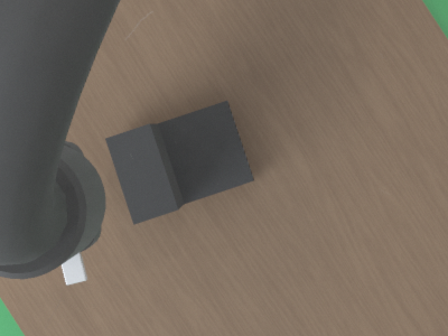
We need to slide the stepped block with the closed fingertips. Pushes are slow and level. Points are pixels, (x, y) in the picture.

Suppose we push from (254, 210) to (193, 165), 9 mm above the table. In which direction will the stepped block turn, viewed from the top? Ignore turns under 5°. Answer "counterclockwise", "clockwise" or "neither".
counterclockwise
